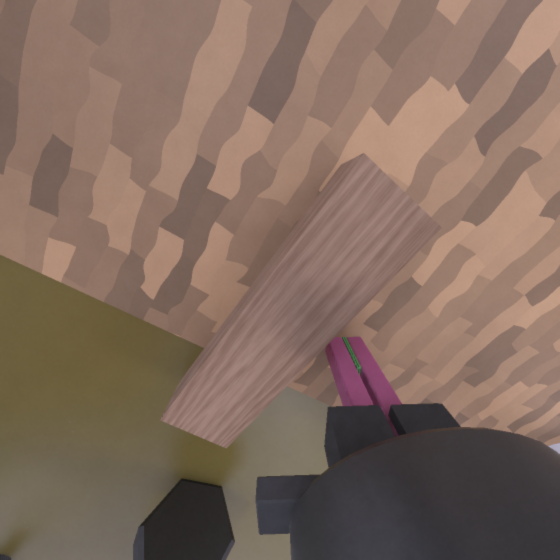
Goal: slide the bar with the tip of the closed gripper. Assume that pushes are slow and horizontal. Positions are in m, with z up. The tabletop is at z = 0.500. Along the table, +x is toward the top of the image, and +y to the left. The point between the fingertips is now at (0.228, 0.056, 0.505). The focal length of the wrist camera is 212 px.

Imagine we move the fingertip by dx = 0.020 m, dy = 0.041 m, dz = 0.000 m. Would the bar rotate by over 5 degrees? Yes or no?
No

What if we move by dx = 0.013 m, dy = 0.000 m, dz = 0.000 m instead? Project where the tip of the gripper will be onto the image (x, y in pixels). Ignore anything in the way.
(345, 327)

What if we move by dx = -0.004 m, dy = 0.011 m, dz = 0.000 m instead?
(325, 350)

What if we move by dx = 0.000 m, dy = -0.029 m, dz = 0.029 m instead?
(418, 381)
